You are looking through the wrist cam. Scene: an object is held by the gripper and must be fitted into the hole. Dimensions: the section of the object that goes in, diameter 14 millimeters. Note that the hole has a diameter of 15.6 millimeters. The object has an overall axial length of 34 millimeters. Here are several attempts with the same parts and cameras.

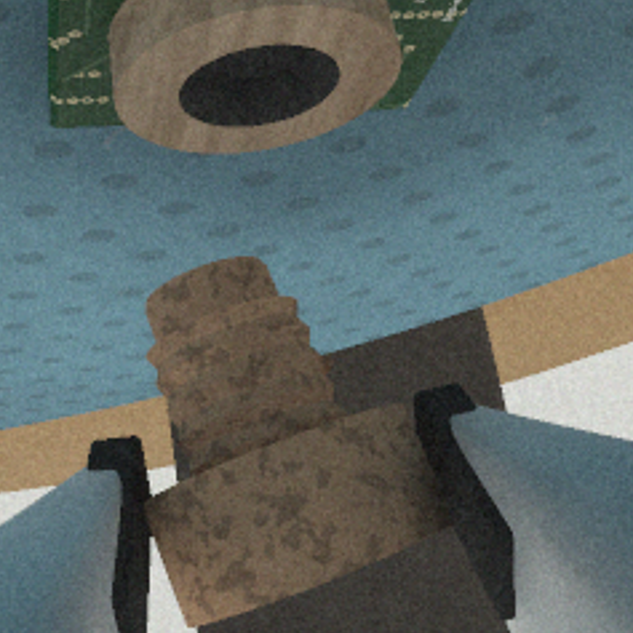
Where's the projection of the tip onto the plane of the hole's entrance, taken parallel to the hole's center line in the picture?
[190, 184]

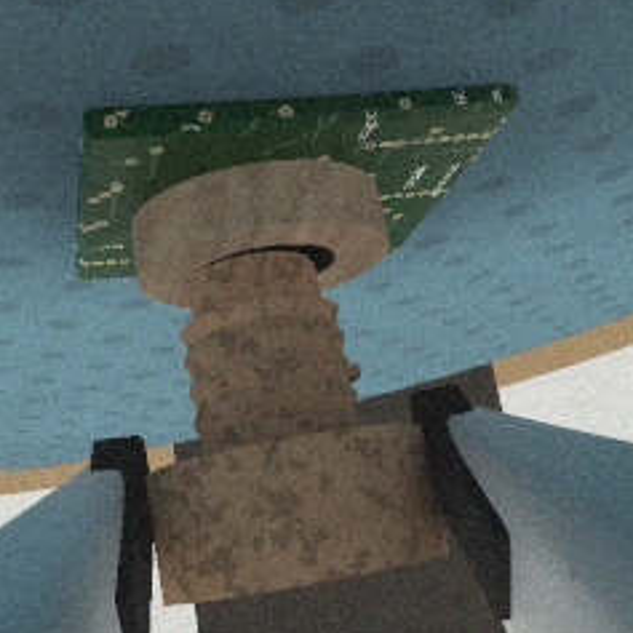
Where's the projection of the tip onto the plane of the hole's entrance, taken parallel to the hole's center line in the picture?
[250, 271]

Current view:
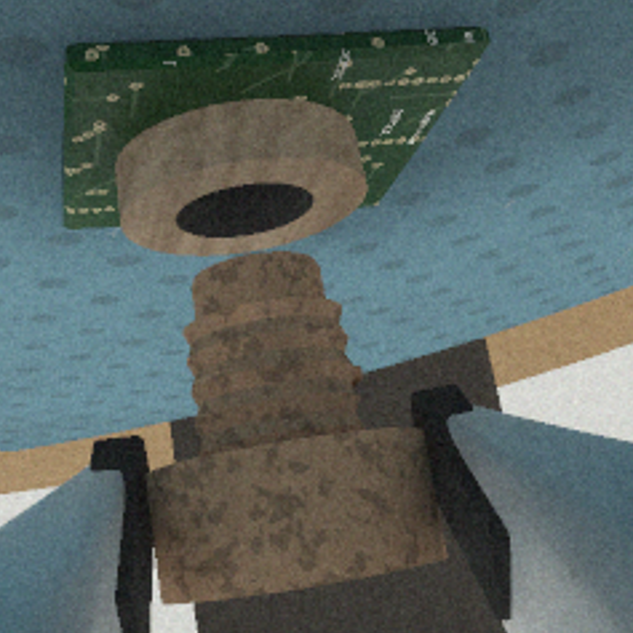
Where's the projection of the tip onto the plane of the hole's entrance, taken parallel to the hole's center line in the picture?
[244, 212]

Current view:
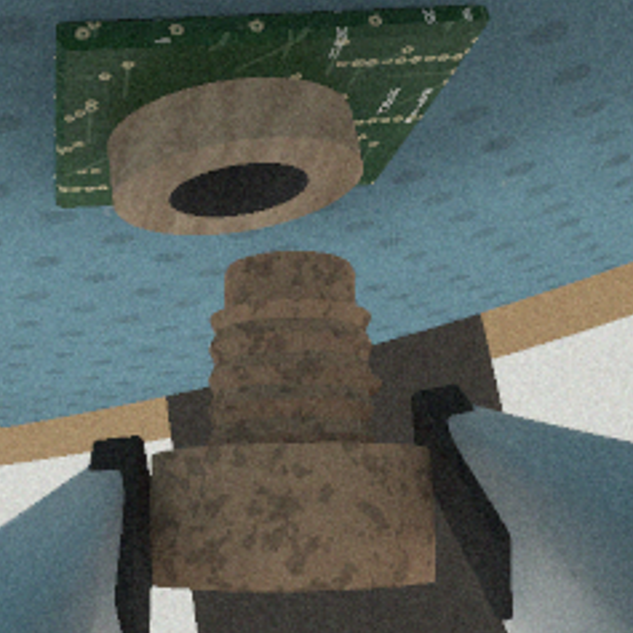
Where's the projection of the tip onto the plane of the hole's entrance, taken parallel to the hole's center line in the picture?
[275, 192]

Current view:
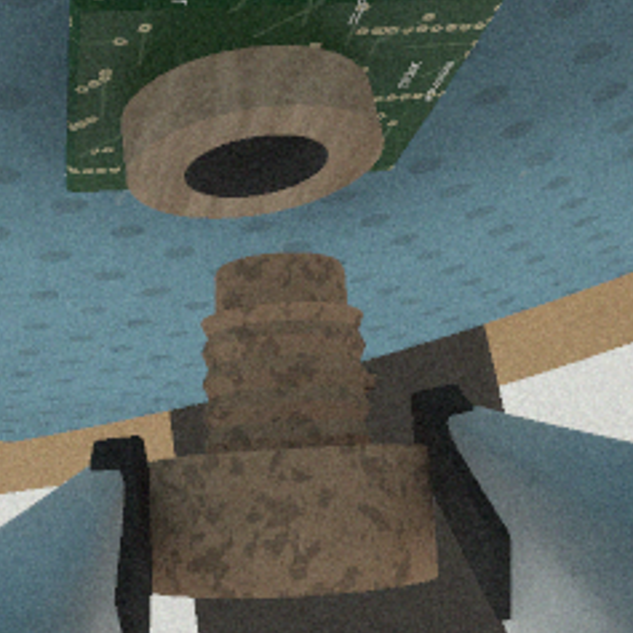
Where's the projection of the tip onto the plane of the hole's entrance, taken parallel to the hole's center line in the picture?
[264, 186]
